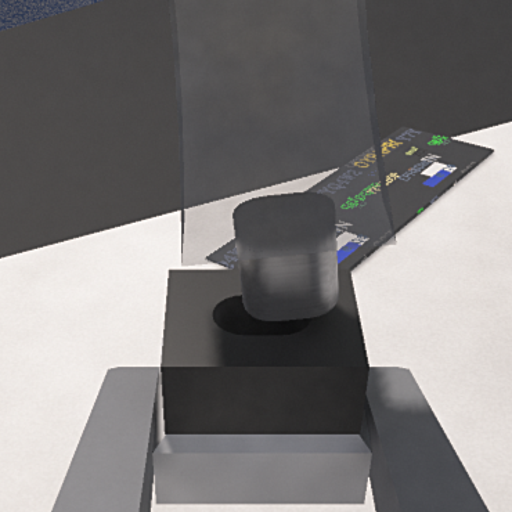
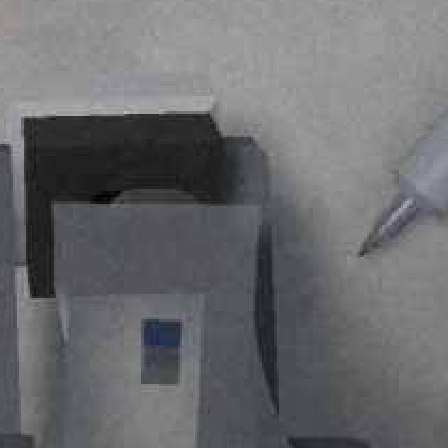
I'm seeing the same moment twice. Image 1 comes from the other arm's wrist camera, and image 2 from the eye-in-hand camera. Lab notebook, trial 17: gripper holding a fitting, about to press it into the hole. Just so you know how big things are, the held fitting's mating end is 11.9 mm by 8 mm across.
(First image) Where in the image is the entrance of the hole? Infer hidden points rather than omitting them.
(262, 314)

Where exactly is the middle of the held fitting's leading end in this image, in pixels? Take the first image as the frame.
(291, 302)

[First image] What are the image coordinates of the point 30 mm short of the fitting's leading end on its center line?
(270, 61)

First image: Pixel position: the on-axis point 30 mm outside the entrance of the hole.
(270, 78)

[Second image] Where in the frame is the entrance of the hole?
(124, 222)

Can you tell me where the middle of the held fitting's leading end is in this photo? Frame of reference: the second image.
(154, 217)

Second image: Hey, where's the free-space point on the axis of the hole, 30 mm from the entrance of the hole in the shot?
(155, 334)

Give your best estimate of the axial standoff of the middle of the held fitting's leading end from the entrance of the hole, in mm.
1.1 mm

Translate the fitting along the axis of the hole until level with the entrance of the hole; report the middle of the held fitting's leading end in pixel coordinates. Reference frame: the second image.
(153, 213)

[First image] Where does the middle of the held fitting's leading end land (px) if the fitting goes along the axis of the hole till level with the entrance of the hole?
(290, 309)

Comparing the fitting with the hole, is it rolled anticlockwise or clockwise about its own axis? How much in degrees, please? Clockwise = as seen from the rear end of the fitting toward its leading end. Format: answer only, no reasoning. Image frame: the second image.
Anticlockwise, 0.2°

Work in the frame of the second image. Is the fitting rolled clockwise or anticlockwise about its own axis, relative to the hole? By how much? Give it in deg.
Anticlockwise, 0.2°

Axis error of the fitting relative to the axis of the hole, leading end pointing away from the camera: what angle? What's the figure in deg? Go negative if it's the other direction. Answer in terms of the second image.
4.6

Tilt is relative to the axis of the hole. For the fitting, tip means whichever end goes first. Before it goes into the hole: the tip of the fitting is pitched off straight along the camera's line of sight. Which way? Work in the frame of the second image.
Away from the lens

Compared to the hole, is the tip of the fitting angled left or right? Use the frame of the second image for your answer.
Right.

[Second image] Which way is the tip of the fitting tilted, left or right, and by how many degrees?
Right, 5.7 degrees

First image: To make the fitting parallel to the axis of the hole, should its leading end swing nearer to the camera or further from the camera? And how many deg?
Further, 2.2°

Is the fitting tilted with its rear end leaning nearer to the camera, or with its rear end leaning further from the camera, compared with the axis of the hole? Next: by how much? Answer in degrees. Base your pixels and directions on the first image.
Further, 2.2°
